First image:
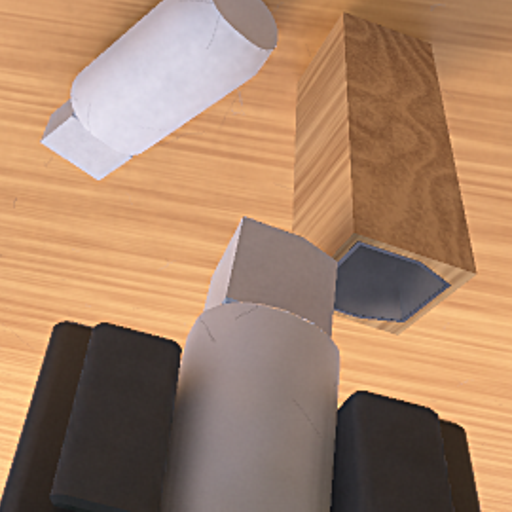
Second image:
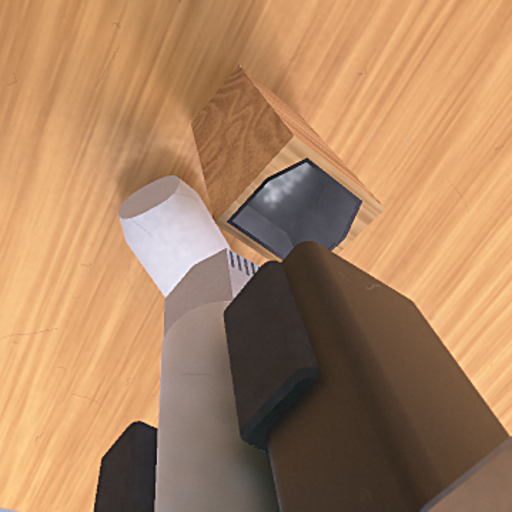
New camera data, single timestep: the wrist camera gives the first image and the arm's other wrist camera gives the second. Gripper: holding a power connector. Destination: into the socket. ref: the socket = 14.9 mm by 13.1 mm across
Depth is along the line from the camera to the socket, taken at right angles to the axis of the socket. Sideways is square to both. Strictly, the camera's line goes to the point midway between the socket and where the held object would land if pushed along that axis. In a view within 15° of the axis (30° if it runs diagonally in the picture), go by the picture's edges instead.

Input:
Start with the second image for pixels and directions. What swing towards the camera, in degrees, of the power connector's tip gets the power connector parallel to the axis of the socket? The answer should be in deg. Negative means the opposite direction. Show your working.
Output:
Tip at (228, 290)
20 mm back along its center line: (243, 409)
If it were straight, that would be at (254, 399)
The difference has a component of 7.0 px away from the camera
At about 6.37 px/mm, that's 7.0 / 6.37 = 1.1 mm
Its tail end leans asin(1.1 / 20) = 3° that way, so its tip points towards the camera
So: -3
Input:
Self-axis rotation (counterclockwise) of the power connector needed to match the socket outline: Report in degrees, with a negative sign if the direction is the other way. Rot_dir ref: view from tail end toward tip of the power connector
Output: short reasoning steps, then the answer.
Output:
Across its tip, its midline runs from (188, 269) to (267, 310)
Matched to the socket, that would run from (190, 267) to (264, 313)
So it's rolled about 5° counterclockwise
So: -5
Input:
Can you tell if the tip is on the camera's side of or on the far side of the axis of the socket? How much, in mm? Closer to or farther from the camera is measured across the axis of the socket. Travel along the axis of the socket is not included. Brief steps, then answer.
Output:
The second image: tip at (228, 290), socket at (300, 215)
The first image: tip at (274, 263), socket at (377, 288)
Let g be the gap along the axis, d the offset away from the second image's camera, and s the offset to the right in the second image
s ≈ -13.6 mm
In the second image it looks 4.8 mm out along the axis: 0.54 g + 0.83 d + 0.14 s = 4.8
In the first image it looks -2.8 mm out along the axis: 0.85 g + 0.25 d + 0.46 s = -2.8
Solving: g = 2.1 mm, d = 6.7 mm
So: Far side, 6.7 mm
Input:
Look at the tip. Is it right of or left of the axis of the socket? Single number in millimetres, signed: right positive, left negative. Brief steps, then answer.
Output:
Tip at (228, 290), socket at (300, 215)
Gap along the axis ≈ 2.2 mm
Pushed straight in, it lands at (226, 282)
Its miss has a component of 92.2 px left
Scale that way ≈ 6.77 px/mm
Offset = 92.2 / 6.77 = 13.6 mm
So: -13.6
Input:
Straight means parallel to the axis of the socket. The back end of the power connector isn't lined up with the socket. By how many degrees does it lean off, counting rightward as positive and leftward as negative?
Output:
-5°
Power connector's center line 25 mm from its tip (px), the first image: (239, 472)
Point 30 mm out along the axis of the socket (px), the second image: (390, 374)
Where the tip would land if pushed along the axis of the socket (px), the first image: (275, 248)
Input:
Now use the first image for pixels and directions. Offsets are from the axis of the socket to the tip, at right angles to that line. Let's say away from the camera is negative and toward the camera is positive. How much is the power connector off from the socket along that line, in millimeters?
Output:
+7.9 mm
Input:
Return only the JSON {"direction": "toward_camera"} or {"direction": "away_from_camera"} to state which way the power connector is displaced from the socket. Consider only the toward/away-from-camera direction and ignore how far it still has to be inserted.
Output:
{"direction": "toward_camera"}
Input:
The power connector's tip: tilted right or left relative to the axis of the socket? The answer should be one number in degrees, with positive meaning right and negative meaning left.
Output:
5
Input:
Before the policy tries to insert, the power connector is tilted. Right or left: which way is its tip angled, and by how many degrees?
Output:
Right, 5 degrees
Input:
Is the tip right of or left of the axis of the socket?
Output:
Left
